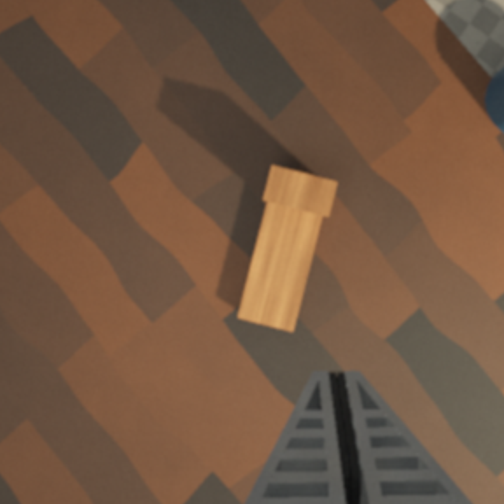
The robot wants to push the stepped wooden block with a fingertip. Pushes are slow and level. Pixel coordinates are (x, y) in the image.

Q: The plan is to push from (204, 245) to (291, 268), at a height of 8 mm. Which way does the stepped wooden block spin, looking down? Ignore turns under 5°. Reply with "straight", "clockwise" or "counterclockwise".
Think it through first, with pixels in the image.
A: In the image, it goes mostly right.
The center of mass is at (290, 228).
The push's line passes below the center of mass.
Pushing right, below the center of mass, turns it counterclockwise.
Answer: counterclockwise
